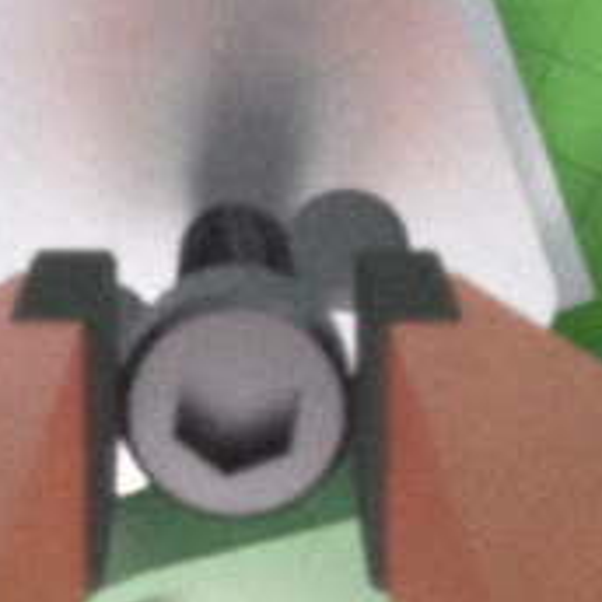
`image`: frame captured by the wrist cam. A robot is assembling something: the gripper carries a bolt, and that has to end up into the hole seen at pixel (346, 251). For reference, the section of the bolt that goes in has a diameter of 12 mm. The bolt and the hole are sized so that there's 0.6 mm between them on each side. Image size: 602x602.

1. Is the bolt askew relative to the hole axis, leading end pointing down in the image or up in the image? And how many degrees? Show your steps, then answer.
Leading end at (236, 258)
30 mm back along its center line: (236, 346)
If it were straight, that would be at (231, 341)
The difference has a component of 5.5 px down in the image
At about 11.43 px/mm, that's 5.5 / 11.43 = 0.5 mm
Its back end leans asin(0.5 / 30) = 1° that way, so its leading end points up in the image
Answer: Up, 1°

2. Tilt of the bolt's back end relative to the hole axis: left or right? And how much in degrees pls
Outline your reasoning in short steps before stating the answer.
Leading end at (236, 258)
30 mm back along its center line: (236, 346)
If it were straight, that would be at (231, 341)
The difference has a component of 4.8 px right
At about 11.82 px/mm, that's 4.8 / 11.82 = 0.4 mm
Its back end leans asin(0.4 / 30) = 1° that way, so its leading end points left
Answer: Right, 1°

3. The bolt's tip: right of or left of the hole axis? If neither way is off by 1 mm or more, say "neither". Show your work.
Leading end at (236, 258), hole at (346, 251)
Gap along the axis ≈ 6.6 mm
Pushed straight in, it lands at (237, 242)
Its miss has a component of 109.4 px left
Scale that way ≈ 9.82 px/mm
Offset = 109.4 / 9.82 = 11.1 mm
Answer: Left

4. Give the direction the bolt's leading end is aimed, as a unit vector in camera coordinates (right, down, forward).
[0.00, -0.19, 0.98]

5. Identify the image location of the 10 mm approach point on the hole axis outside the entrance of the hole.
(350, 275)

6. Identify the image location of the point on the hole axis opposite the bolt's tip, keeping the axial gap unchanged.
(349, 266)
